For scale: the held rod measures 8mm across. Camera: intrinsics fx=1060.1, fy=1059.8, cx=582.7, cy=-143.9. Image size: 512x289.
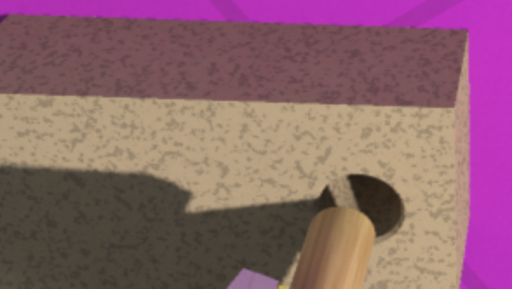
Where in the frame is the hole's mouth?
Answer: (359,210)

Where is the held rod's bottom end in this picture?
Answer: (343,229)

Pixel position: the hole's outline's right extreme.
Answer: (400,219)

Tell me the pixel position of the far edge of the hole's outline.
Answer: (350,240)

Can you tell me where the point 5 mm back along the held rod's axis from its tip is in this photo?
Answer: (334,259)

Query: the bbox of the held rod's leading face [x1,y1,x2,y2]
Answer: [314, 207, 371, 251]

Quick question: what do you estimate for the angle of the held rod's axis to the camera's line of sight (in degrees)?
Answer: 44°

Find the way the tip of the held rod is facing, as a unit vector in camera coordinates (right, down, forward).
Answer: [0.00, -0.39, 0.92]

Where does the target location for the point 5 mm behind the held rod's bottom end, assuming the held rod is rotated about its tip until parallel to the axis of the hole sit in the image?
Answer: (334,259)

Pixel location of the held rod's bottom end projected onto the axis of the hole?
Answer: (357,218)

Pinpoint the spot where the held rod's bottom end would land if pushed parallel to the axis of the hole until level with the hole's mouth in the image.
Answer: (345,220)

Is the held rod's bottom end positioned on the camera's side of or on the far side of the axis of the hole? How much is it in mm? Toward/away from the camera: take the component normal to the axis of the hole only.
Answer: far side, 2.2 mm

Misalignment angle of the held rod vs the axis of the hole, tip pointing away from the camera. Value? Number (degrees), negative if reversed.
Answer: 0

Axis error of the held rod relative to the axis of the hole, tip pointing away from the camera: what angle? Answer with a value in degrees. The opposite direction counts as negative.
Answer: 0
